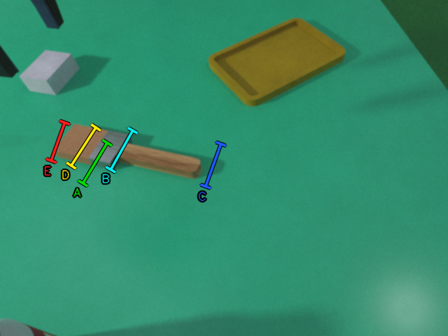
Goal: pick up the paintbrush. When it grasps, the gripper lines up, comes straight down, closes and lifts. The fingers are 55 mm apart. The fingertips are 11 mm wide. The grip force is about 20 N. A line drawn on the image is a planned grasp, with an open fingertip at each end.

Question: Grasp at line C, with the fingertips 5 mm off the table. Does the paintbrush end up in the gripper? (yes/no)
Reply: no
